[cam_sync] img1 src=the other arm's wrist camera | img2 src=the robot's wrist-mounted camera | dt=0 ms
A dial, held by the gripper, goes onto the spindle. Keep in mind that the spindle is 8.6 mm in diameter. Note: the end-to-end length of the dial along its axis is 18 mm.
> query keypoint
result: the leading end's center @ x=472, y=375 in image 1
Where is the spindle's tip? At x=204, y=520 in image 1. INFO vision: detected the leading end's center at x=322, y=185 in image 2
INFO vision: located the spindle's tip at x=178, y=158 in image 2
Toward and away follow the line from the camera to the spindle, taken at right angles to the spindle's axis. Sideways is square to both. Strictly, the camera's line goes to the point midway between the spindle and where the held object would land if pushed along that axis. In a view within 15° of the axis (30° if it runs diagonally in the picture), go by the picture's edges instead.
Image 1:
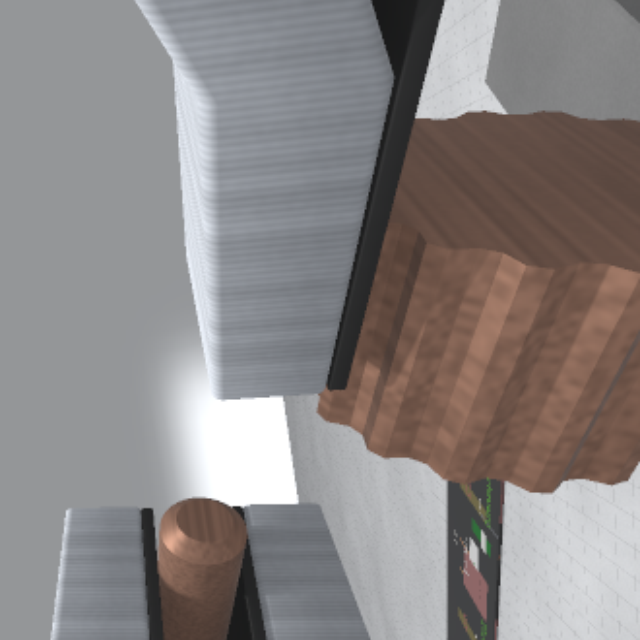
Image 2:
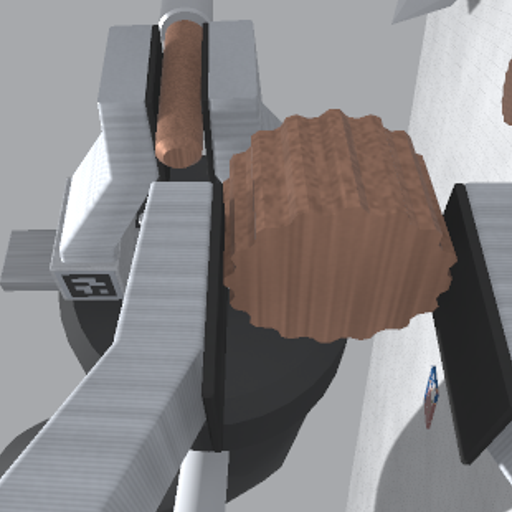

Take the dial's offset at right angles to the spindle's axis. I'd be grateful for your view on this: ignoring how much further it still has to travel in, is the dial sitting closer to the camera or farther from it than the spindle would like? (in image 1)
farther
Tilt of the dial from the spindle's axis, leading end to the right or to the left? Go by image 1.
Right
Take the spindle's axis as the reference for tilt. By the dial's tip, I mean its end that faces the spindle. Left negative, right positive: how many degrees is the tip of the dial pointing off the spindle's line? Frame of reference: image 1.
2°
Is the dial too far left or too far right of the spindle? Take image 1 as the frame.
right
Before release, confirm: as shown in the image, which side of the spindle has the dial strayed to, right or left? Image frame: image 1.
Right
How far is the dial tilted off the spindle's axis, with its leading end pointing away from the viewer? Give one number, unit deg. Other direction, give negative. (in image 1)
-5
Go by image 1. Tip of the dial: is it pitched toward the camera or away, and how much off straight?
Toward, 5°
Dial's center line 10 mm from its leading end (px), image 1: x=510, y=274
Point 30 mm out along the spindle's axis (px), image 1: x=240, y=250
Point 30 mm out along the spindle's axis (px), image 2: x=169, y=313
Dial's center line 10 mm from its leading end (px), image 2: x=330, y=236
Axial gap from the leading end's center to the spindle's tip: 12.0 mm
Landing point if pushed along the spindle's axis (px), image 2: x=314, y=129
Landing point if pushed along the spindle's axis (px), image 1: x=431, y=466
